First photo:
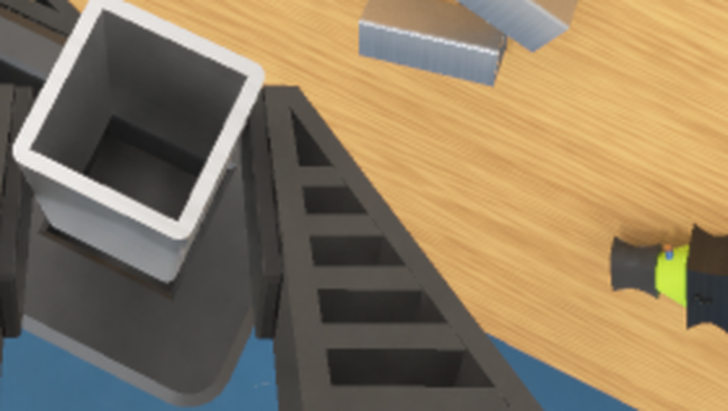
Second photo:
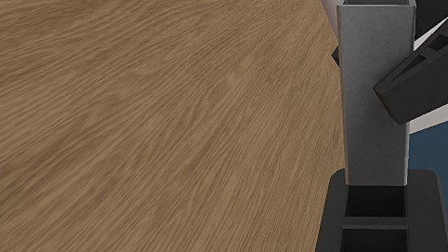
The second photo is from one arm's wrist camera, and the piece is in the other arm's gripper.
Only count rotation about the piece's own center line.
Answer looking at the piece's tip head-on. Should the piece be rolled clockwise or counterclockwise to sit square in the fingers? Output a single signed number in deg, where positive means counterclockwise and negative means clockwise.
-26
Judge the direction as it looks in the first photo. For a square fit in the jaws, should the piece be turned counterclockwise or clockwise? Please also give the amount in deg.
26° counterclockwise
